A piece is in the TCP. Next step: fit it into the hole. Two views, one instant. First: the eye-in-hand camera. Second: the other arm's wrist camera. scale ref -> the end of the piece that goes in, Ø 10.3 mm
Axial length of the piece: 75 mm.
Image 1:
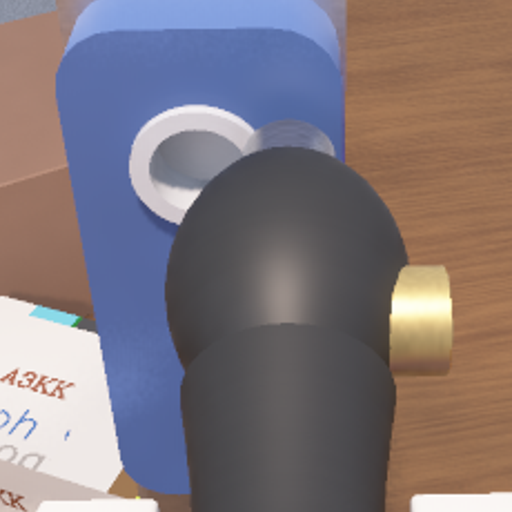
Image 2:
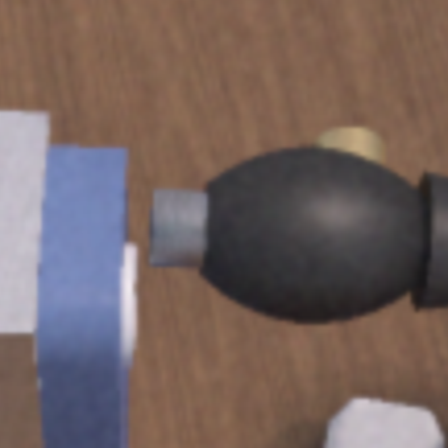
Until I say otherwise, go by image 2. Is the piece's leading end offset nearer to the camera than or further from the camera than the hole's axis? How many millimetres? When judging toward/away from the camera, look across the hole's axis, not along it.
Further, 3.2 mm

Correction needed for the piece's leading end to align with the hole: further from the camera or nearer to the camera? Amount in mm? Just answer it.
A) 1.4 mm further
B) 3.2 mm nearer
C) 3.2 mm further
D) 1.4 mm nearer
B

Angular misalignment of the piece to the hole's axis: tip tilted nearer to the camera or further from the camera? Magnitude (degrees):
Nearer, 3°

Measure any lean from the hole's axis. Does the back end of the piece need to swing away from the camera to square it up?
No

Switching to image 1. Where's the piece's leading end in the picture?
(288, 156)

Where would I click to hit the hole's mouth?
(199, 172)

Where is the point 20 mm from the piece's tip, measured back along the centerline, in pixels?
(288, 278)

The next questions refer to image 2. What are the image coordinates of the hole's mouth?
(134, 306)

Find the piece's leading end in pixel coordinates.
(150, 227)

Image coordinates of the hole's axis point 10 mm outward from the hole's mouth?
(211, 308)

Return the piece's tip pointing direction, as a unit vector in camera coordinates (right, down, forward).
[-1.00, -0.05, -0.03]

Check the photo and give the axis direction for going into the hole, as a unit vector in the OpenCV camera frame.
[-1.00, -0.03, 0.01]

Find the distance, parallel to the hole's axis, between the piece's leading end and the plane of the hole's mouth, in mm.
1.8 mm

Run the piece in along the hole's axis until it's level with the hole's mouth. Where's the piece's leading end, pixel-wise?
(136, 227)

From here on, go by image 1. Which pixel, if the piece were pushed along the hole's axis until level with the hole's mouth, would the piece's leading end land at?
(288, 147)

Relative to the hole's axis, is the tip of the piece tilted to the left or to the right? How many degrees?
0°
